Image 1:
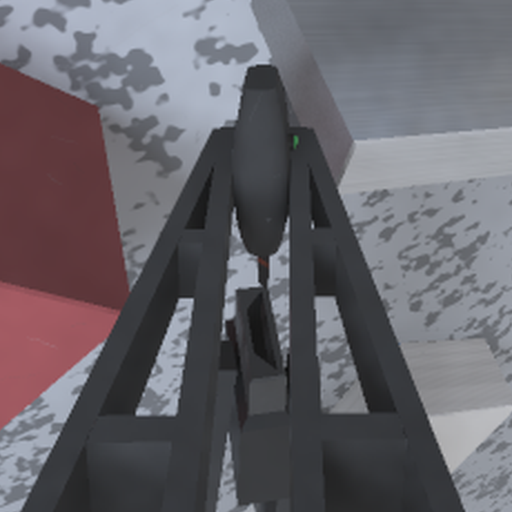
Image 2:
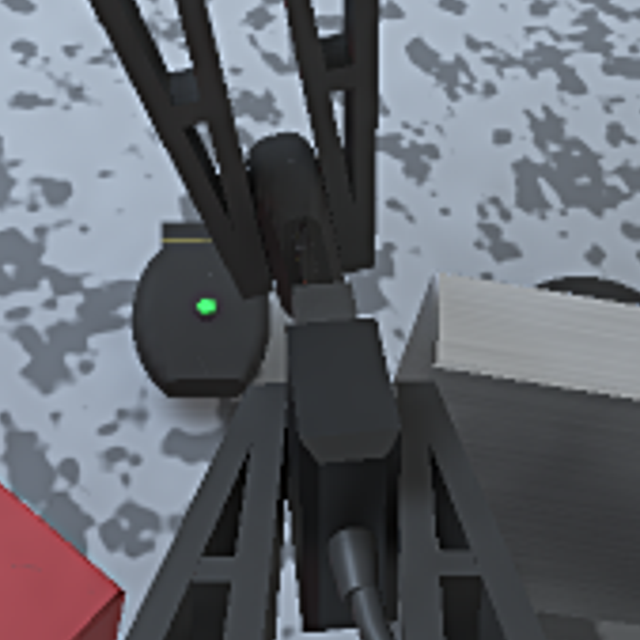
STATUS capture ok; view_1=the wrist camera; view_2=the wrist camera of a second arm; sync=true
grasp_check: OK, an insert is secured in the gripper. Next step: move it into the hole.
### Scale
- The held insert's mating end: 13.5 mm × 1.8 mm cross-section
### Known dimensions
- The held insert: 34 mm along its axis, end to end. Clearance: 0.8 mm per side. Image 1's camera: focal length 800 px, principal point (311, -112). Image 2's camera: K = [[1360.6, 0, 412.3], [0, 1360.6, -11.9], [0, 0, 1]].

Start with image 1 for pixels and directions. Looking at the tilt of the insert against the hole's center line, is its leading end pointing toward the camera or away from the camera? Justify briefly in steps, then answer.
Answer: Leading end at (264, 268)
30 mm back along its center line: (261, 98)
If it were straight, that would be at (271, 113)
The difference has a component of 17.7 px away from the camera
At about 3.23 px/mm, that's 17.7 / 3.23 = 5.5 mm
Its tail end leans asin(5.5 / 30) = 11° that way, so its leading end points toward the camera
Final answer: Toward
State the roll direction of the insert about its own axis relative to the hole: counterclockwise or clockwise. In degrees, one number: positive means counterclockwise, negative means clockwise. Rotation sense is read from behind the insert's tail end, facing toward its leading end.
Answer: -10
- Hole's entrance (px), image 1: (259, 329)
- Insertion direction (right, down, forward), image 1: [-0.05, 0.96, 0.27]
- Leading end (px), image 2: (313, 289)
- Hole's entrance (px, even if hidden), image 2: (322, 360)
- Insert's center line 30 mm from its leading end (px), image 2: (288, 196)
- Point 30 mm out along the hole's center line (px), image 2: (298, 209)
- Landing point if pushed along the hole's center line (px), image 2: (325, 360)
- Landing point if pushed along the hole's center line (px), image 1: (261, 328)
